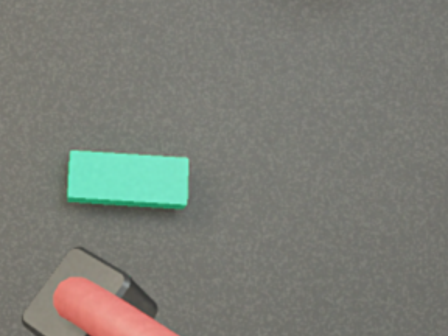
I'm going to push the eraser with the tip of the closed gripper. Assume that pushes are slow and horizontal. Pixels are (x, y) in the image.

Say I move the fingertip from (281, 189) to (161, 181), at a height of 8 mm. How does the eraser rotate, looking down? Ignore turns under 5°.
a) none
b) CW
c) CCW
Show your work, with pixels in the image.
In the image, it goes mostly left.
The center of mass is at (127, 180).
The push's line passes through the center of mass.
Pushing left, through the center of mass, slides it with almost no turn.
Answer: a
